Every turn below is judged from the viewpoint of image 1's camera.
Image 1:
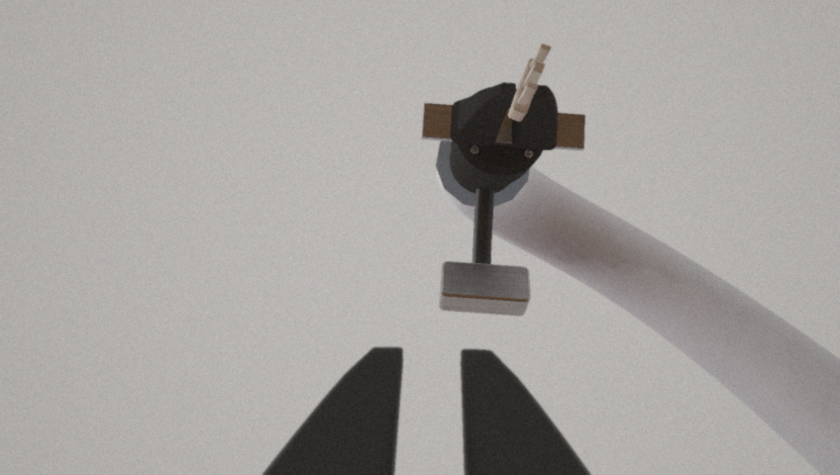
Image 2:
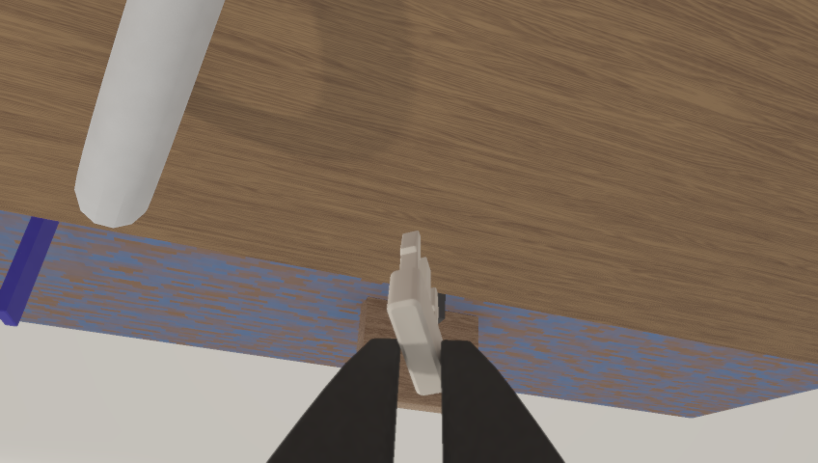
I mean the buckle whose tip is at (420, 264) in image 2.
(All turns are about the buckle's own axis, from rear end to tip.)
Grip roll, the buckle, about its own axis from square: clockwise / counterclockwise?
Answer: Clockwise
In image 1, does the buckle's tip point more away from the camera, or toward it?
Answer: Toward
